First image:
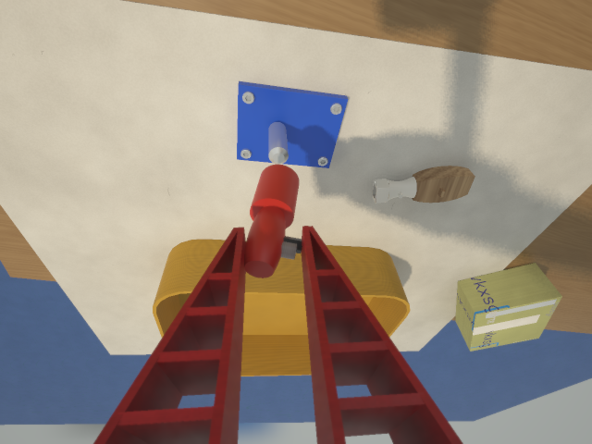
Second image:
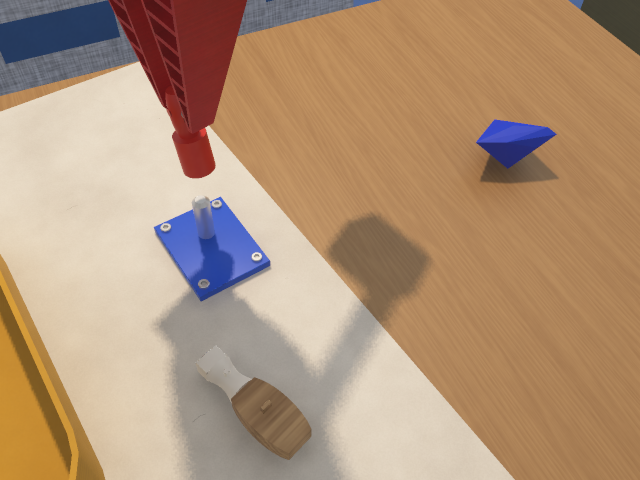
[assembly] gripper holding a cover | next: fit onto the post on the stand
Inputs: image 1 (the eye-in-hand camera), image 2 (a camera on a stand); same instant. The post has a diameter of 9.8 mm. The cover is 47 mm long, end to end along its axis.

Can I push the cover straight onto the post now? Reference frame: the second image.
Not yet. Tilt the cover's back end 5° to the right and 8° toward the viewer, pivoting on its leading end. Move the cover 3 mm to the left and 1 mm toward the viewer. Then push it straight on.
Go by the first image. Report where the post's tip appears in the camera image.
(278, 158)
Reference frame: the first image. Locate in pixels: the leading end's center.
(279, 180)
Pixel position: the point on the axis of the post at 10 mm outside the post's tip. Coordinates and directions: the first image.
(279, 169)
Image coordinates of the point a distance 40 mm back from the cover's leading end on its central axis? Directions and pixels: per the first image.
(263, 252)
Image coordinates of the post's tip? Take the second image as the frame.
(200, 199)
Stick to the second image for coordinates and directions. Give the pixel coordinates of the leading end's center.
(199, 168)
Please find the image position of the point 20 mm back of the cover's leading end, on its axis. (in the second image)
(190, 136)
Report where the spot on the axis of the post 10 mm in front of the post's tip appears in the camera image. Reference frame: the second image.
(197, 186)
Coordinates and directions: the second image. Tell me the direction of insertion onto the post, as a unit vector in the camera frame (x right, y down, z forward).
[-0.03, 0.62, 0.79]
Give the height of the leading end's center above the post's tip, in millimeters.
22 mm
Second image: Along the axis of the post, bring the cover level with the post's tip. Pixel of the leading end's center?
(204, 197)
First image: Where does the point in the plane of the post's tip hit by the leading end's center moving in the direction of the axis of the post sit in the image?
(278, 153)
